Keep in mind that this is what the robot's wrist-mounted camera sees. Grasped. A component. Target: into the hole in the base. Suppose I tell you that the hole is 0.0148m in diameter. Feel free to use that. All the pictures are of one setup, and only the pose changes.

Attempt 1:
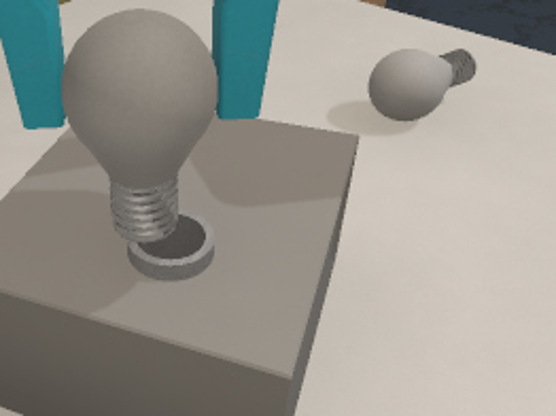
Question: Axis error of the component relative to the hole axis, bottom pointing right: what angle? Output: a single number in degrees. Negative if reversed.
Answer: 0
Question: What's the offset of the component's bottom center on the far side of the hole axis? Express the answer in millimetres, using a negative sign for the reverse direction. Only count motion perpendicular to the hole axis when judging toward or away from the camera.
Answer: +0.7

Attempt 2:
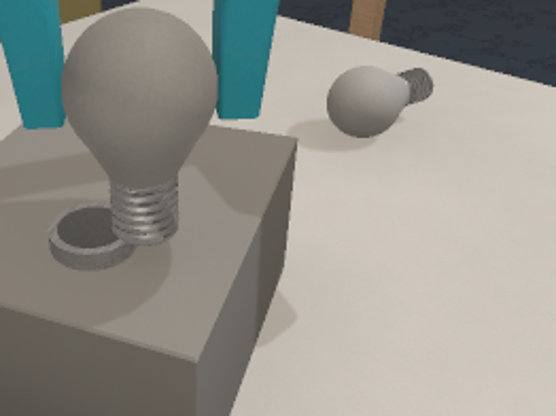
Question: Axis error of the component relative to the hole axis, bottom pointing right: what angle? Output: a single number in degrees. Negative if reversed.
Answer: 0
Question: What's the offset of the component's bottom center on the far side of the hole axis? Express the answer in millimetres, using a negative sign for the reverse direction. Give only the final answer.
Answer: -1.8

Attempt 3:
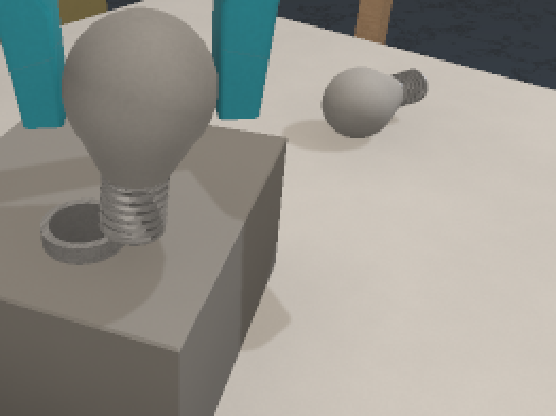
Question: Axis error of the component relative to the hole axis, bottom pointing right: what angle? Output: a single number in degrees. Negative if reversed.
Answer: -5
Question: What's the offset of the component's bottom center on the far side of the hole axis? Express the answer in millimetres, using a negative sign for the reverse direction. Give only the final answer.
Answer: -6.0

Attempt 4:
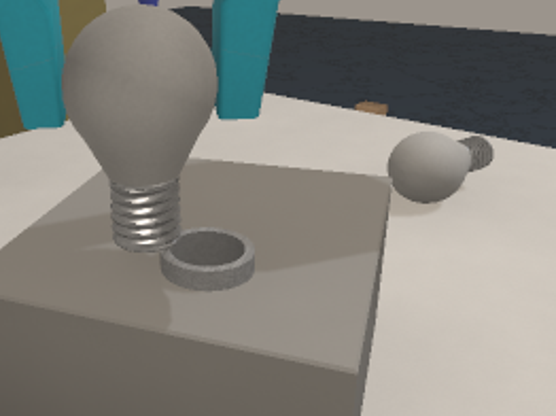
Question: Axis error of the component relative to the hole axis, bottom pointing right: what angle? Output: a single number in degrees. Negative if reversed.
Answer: 0
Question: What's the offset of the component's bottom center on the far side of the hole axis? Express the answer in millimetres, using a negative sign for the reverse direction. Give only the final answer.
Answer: +1.9

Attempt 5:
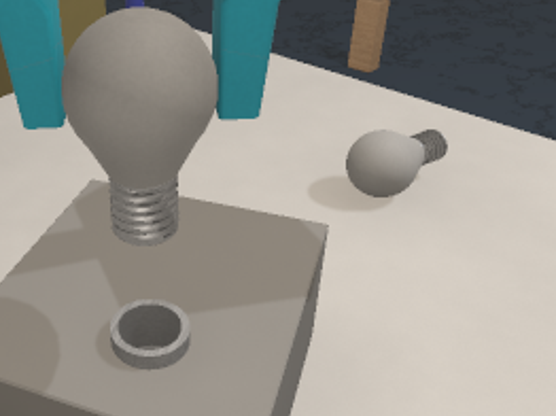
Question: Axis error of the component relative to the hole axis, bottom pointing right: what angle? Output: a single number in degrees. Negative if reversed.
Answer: 0
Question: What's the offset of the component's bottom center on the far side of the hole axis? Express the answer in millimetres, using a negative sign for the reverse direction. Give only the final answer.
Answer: 0.0

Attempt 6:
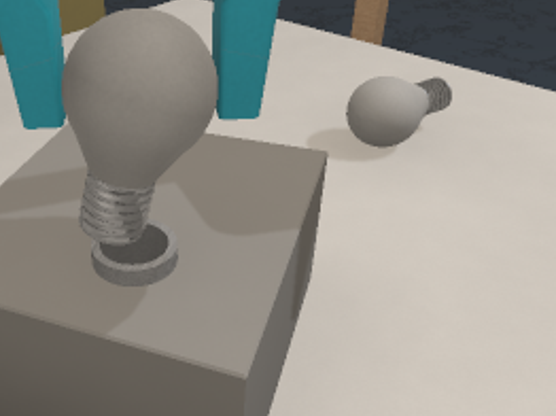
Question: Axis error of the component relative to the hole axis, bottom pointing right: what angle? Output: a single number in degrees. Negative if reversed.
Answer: -13
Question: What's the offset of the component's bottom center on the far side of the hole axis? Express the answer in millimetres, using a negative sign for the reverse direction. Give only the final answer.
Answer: -1.2
